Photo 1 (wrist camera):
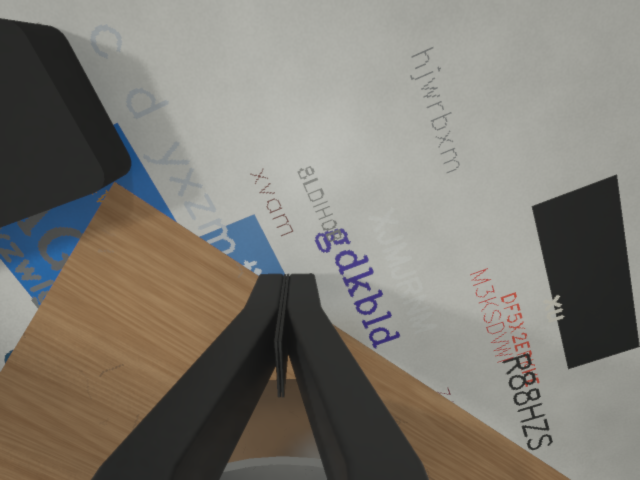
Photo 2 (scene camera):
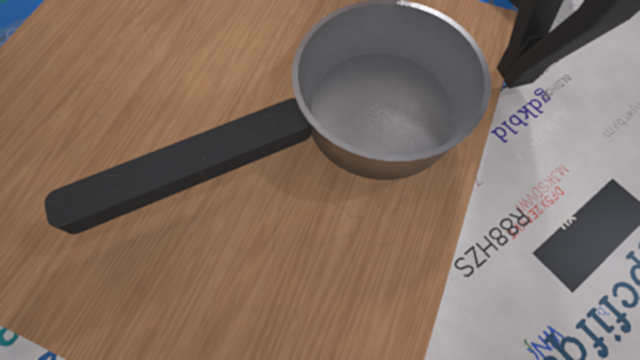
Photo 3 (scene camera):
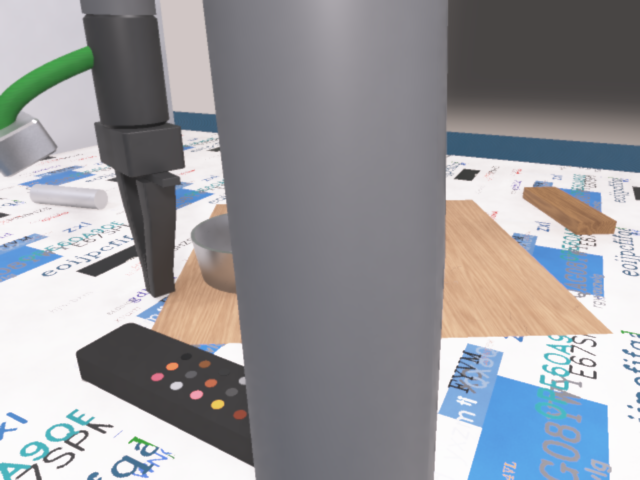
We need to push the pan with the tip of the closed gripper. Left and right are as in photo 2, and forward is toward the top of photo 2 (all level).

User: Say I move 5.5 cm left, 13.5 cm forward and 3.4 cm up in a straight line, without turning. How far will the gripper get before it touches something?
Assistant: All the way
